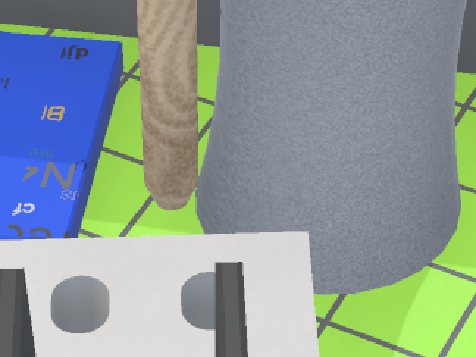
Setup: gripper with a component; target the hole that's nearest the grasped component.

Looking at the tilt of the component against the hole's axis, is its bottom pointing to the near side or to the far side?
near side

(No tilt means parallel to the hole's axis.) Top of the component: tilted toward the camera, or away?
Away
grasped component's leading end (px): (171, 196)
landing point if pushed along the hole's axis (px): (174, 302)
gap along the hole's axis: 21.7 mm
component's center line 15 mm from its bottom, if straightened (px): (168, 113)

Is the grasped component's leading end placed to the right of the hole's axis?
no

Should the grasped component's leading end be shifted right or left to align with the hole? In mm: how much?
right, 5.4 mm
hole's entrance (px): (210, 300)
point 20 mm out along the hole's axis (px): (209, 203)
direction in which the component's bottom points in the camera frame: [0.03, 0.67, 0.74]
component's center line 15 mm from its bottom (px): (169, 105)
